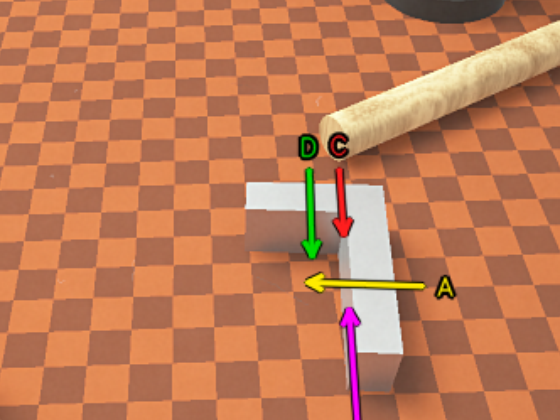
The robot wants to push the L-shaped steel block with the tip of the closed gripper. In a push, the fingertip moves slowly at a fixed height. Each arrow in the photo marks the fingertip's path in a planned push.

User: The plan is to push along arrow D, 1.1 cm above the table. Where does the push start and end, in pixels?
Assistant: From [309, 170] to [312, 255]

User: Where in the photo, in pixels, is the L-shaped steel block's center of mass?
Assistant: [340, 260]

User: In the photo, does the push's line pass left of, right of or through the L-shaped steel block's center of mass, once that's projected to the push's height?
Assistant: Left of it

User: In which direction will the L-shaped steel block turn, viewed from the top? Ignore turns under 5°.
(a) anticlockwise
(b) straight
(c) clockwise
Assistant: a
